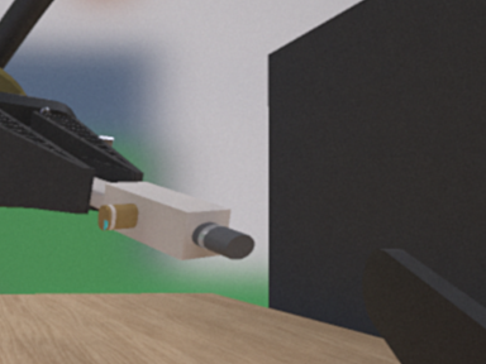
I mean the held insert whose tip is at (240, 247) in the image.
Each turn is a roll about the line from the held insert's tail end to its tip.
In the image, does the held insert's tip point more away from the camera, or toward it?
Toward

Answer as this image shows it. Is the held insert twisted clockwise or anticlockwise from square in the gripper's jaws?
Anticlockwise
